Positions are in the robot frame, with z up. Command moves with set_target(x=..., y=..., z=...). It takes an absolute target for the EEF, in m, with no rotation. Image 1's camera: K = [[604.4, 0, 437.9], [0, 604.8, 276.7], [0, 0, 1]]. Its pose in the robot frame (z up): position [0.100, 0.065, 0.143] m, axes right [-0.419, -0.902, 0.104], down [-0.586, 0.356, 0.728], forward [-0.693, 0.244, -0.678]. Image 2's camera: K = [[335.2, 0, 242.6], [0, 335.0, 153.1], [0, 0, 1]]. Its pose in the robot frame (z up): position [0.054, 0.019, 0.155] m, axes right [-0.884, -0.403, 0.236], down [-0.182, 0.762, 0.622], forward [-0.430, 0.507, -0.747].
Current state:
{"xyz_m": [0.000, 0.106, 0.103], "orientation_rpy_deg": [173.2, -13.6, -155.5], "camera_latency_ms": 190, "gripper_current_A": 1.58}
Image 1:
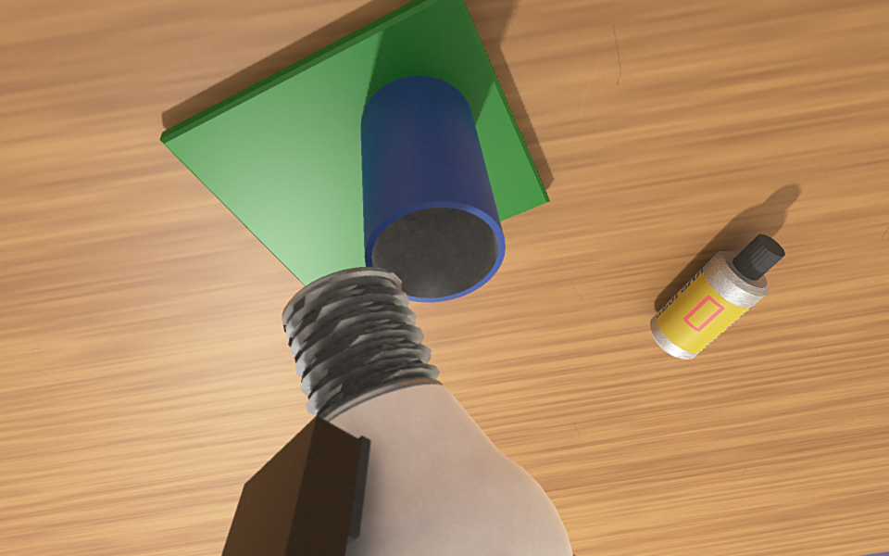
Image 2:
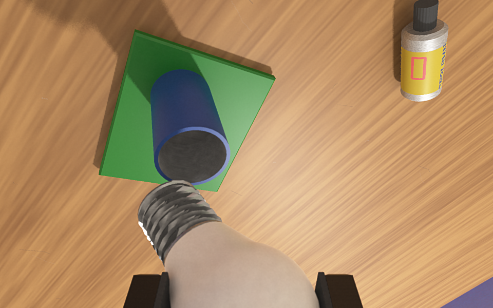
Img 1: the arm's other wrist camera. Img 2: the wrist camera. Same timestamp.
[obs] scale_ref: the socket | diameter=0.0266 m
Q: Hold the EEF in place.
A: set_target(x=0.000, y=0.106, z=0.103)
